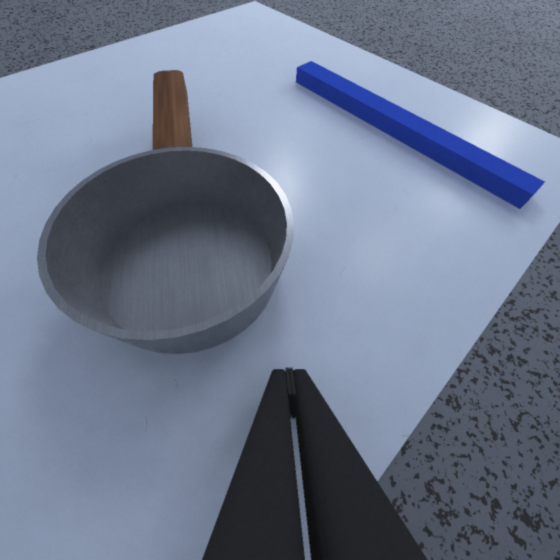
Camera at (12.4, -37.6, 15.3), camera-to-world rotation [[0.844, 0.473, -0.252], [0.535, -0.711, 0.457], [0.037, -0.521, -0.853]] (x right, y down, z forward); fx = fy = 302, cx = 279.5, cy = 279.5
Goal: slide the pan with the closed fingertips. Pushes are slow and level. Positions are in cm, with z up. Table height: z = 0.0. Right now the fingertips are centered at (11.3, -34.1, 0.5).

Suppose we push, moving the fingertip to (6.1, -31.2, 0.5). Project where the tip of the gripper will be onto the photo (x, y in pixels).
(237, 283)

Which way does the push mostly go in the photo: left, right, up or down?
up

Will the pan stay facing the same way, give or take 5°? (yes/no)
no
